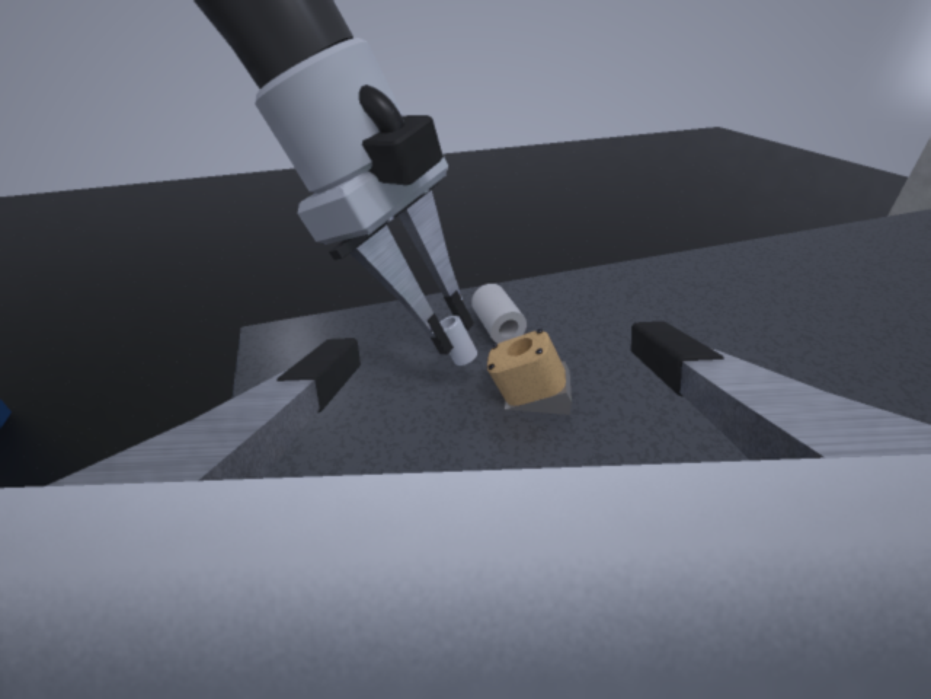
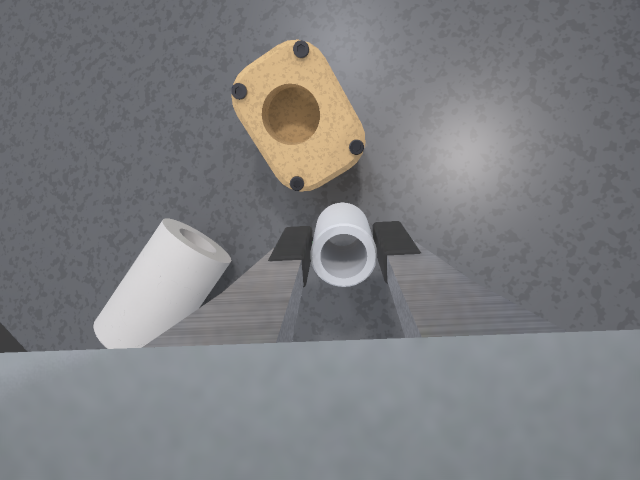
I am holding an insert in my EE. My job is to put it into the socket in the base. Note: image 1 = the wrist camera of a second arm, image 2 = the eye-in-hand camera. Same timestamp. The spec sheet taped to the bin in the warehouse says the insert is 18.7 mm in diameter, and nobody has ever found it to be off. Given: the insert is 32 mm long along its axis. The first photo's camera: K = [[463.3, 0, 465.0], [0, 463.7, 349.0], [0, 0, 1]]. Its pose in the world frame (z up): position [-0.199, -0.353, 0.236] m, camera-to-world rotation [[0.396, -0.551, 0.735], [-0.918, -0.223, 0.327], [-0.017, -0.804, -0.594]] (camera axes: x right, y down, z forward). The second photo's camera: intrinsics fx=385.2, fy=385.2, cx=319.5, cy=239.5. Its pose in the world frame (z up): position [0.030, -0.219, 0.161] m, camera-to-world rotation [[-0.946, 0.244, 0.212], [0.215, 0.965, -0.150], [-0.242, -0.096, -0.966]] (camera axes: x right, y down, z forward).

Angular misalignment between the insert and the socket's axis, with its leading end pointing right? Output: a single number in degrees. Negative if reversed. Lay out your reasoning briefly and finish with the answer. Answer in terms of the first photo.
Leading end at (465, 357)
30 mm back along its center line: (448, 325)
If it were straight, that would be at (446, 325)
The difference has a component of 1.7 px right
At about 1.4 px/mm, that's 1.7 / 1.4 = 1.2 mm
Its back end leans asin(1.2 / 30) = 2° that way, so its leading end points left
Answer: -2

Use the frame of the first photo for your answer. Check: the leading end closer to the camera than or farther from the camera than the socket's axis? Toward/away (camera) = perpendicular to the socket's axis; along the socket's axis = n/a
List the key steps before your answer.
Leading end at (465, 357), socket at (519, 347)
Gap along the axis ≈ 3.1 mm
Pushed straight in, it lands at (467, 360)
Its miss has a component of 14.4 px farther from the camera
Scale that way ≈ 0.71 px/mm
Offset = 14.4 / 0.71 = 20.3 mm
Answer: Farther

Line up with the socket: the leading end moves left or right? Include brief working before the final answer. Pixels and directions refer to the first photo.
Leading end at (465, 357), socket at (519, 347)
Gap along the axis ≈ 3.1 mm
Pushed straight in, it lands at (467, 360)
Its miss has a component of 51.5 px left
Scale that way ≈ 1.38 px/mm
Offset = 51.5 / 1.38 = 37.3 mm
Answer: Right
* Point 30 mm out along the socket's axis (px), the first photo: (501, 313)
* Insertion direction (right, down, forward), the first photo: [0.46, 0.75, 0.48]
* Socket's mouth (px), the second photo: (290, 115)
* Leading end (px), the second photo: (342, 228)
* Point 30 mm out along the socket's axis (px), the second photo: (281, 114)
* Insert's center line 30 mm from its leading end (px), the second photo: (343, 254)
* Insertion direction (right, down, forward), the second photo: [0.01, -0.30, 0.95]
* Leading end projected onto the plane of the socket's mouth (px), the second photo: (341, 226)
